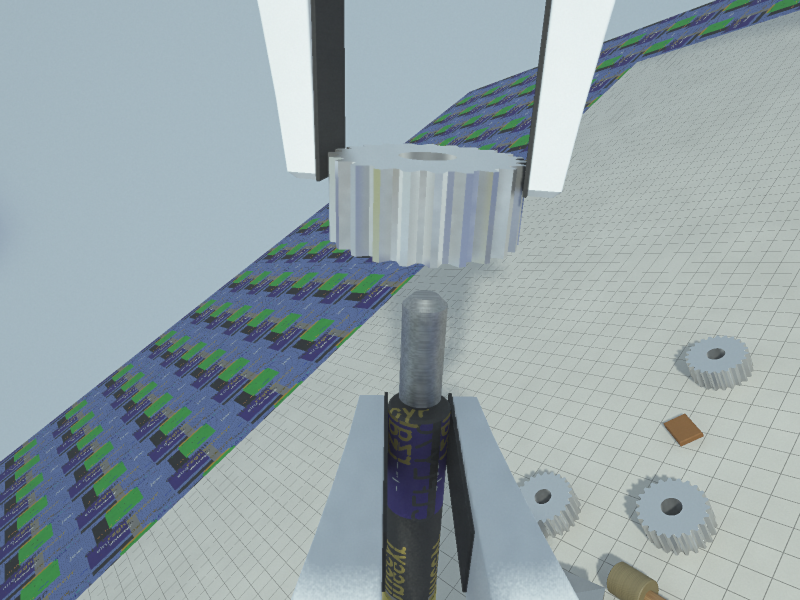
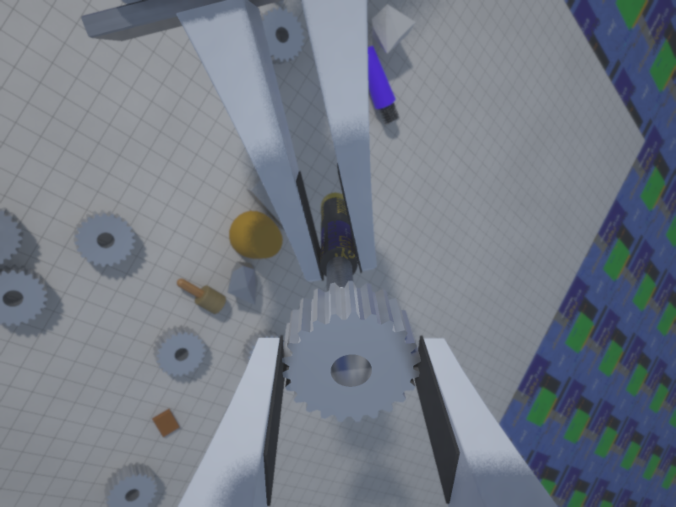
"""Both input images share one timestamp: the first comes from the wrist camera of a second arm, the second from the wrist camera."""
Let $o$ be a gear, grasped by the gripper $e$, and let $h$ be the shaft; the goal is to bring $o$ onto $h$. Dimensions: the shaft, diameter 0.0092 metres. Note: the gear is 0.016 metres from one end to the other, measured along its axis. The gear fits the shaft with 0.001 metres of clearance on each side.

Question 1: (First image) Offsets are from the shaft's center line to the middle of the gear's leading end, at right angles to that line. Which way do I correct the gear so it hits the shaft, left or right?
right

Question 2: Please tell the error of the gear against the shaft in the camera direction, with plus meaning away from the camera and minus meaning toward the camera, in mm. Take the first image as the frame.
+5.1 mm

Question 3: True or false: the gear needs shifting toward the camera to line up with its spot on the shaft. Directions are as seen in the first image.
True
